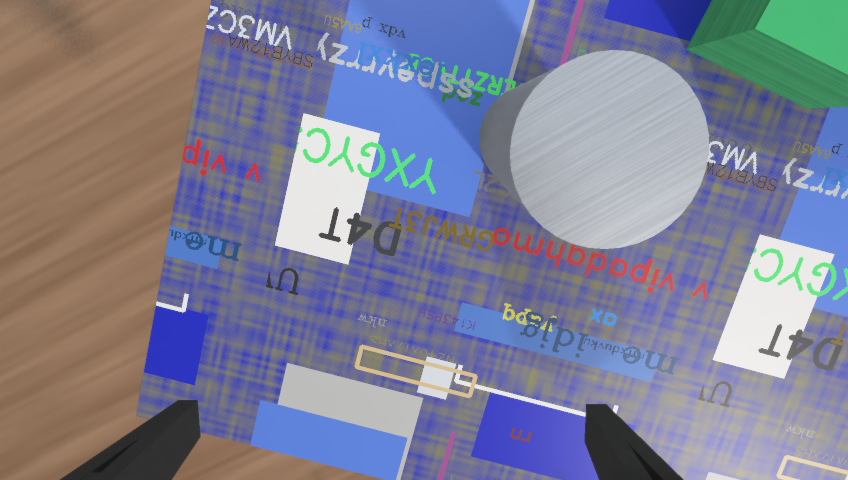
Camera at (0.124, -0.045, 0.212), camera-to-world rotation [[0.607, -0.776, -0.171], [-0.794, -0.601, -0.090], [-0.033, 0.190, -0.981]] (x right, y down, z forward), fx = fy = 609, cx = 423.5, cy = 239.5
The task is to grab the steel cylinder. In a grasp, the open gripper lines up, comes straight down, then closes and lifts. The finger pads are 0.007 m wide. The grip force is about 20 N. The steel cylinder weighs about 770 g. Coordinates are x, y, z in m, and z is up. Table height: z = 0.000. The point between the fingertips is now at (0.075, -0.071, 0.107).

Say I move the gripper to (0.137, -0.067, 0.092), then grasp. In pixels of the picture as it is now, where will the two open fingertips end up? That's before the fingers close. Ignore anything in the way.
(387, 139) and (765, 138)

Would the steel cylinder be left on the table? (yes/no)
no

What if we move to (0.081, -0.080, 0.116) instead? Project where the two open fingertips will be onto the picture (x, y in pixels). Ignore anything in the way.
(242, 451) and (664, 457)
